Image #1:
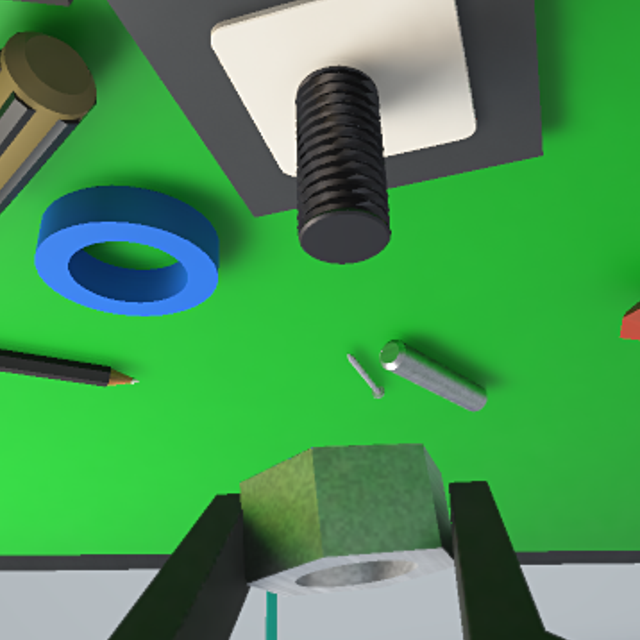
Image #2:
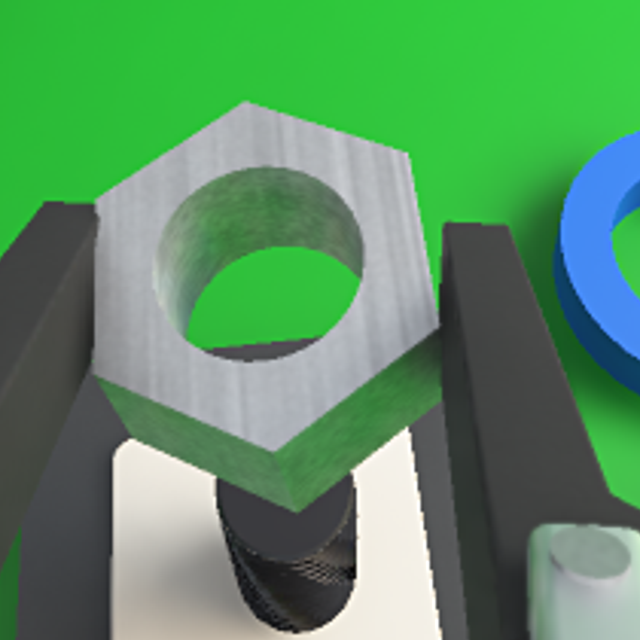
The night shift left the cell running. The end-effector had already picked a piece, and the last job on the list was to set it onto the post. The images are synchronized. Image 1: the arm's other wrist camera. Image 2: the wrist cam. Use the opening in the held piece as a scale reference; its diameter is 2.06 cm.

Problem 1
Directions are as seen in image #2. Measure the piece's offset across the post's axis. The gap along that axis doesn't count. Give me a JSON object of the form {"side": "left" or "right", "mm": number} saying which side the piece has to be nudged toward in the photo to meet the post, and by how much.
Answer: {"side": "left", "mm": 2.1}
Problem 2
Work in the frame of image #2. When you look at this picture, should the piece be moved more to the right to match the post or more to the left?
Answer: left
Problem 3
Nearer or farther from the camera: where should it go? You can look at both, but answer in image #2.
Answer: farther
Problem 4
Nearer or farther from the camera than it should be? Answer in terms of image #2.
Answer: nearer
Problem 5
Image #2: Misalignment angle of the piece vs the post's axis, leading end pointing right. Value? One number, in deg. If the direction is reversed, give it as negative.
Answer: 5
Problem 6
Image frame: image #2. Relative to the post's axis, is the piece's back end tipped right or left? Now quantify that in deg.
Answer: 5 degrees left
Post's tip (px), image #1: (344,240)
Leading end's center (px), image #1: (344,476)
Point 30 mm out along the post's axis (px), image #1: (351,371)
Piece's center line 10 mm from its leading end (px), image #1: (351,532)
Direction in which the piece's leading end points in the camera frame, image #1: [-0.13, -0.88, 0.45]
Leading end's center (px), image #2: (281,333)
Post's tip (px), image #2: (284,485)
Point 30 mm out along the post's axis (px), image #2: (272,401)
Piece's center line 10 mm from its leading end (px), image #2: (268,291)
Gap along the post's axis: 50.5 mm
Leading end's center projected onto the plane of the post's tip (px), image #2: (300,491)
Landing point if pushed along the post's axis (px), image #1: (333,240)
